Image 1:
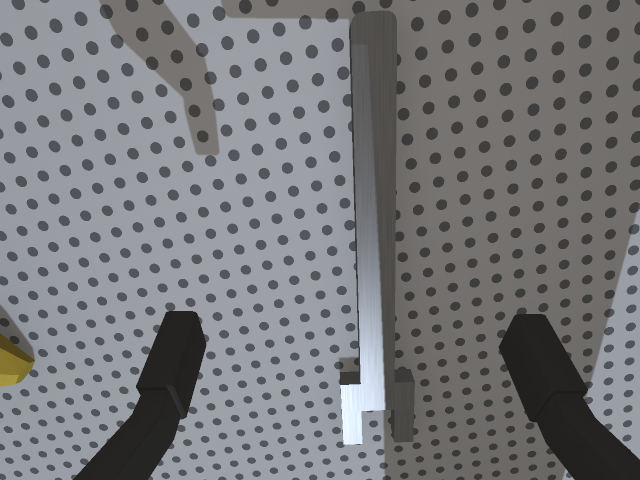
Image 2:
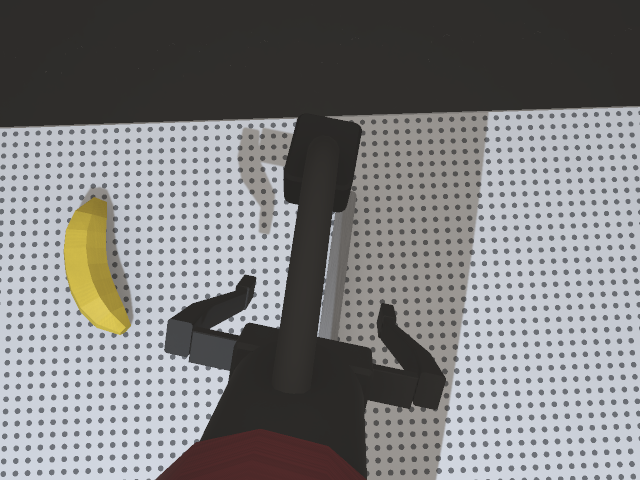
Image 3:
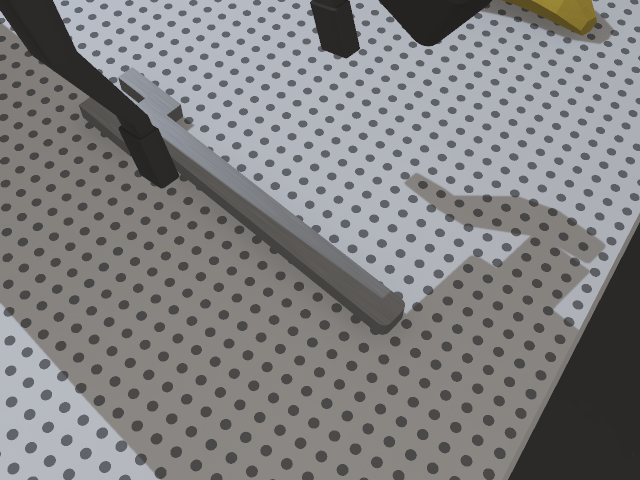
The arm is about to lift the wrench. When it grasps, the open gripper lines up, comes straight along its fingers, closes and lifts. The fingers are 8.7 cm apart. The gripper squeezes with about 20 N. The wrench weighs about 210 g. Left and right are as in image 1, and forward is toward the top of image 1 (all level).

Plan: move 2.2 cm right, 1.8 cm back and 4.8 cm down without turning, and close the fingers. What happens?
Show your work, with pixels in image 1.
Open fingertips: (292, 303) and (499, 305)
Their height above the table: 0.6 cm
Way in: clear.
The fingers overlap it by 0.6 cm from their tips.
Width at the pads: 1.5 cm
Once gripped, the pads press on it head-on.
Weight: about 210 g
Center of mass: (375, 282)
The pads can hold that.
Answer: It's held firmly, and lifts cleanly.

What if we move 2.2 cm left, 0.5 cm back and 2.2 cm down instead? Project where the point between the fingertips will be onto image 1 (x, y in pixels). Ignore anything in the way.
(285, 308)

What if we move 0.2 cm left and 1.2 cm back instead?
(344, 365)

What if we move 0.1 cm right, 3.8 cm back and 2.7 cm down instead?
(346, 375)
